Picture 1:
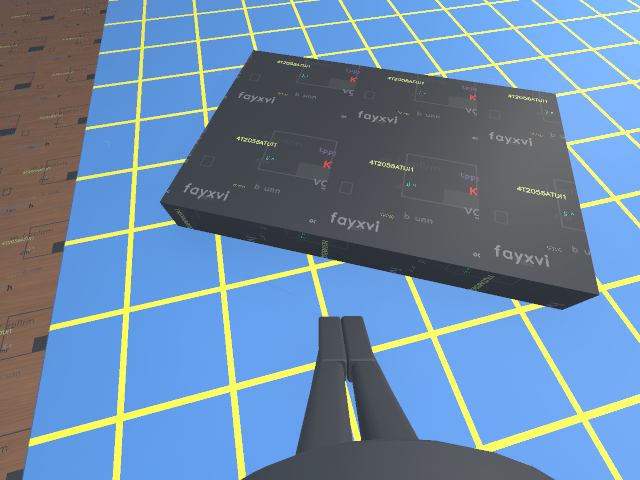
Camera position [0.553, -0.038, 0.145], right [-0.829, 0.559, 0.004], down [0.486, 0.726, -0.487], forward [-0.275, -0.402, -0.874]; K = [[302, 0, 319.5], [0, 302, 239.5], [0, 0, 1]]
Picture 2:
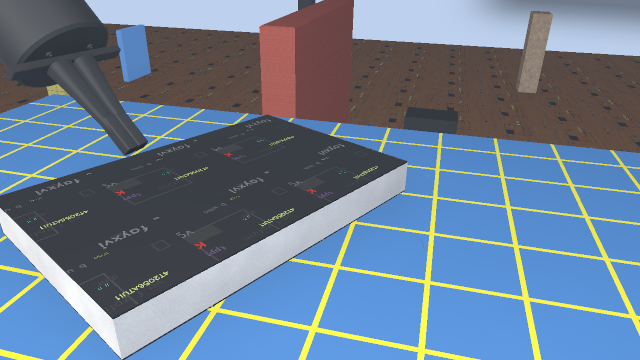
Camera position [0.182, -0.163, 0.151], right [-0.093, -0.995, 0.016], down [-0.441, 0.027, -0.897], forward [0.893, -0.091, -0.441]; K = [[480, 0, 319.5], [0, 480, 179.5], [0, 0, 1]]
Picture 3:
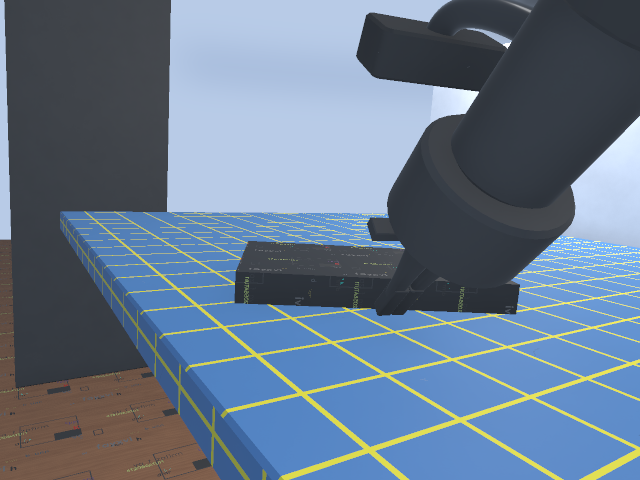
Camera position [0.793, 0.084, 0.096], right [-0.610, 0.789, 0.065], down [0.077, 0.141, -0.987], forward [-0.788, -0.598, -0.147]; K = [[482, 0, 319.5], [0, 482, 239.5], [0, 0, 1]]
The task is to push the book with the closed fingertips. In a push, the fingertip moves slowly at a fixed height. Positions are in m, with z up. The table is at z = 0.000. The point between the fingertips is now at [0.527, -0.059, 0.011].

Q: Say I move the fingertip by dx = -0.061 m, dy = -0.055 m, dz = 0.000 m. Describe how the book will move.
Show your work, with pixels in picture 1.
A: The push goes from [340, 325] to [371, 183].
In picture 1, it goes mostly up.
The center of mass is at [378, 155].
The push's line passes through the center of mass.
Pushing up, through the center of mass, slides it with almost no turn.
Answer: It slides along with almost no turn.

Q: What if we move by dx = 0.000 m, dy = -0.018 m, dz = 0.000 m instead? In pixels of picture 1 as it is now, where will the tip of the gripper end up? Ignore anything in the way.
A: [318, 293]
